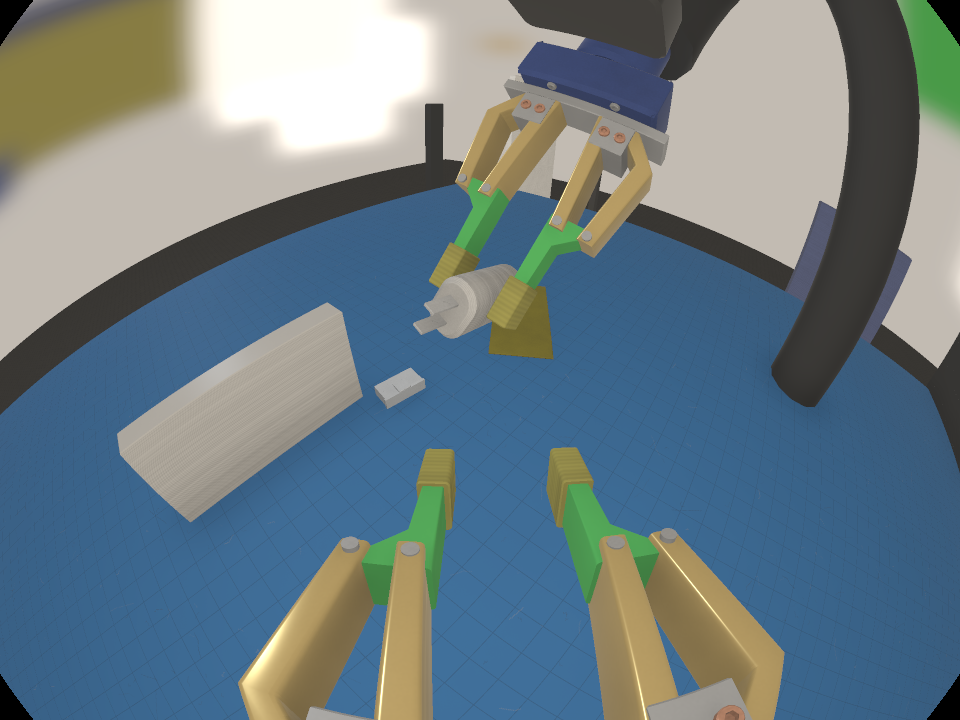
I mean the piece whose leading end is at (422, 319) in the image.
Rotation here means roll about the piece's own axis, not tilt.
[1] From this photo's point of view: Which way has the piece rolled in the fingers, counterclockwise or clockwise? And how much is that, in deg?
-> clockwise, 15°
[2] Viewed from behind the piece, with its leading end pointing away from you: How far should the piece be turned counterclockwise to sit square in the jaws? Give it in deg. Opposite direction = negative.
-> -15
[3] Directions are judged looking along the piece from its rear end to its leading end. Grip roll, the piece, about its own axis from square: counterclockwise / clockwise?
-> counterclockwise
